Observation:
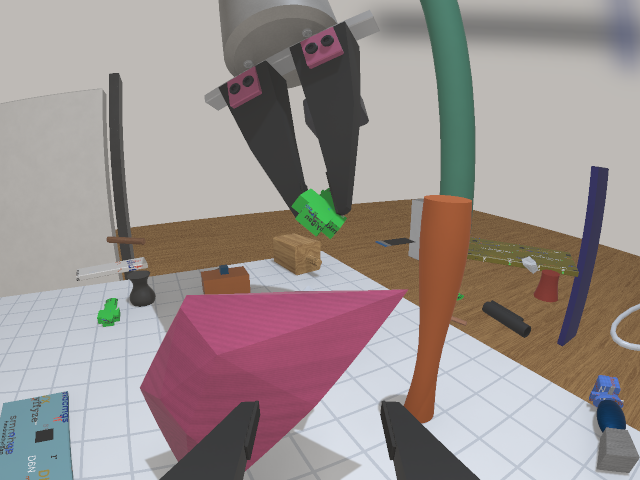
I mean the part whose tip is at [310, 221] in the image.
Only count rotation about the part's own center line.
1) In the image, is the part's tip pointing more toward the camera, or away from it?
toward
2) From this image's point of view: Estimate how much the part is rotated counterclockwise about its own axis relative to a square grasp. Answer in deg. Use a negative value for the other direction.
29
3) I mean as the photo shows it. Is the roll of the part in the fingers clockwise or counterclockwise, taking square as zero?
counterclockwise
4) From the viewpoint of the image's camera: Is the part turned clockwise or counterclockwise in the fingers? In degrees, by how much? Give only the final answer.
counterclockwise, 29°
